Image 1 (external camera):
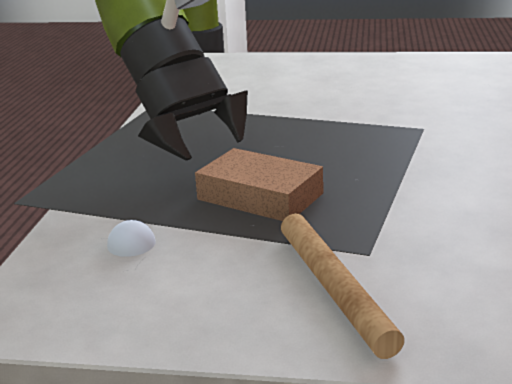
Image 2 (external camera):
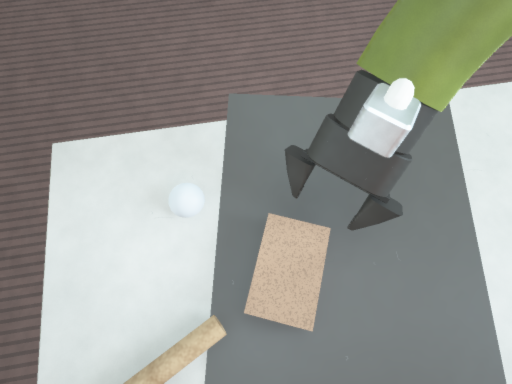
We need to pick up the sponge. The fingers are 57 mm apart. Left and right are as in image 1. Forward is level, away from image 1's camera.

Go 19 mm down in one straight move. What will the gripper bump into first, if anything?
Nothing
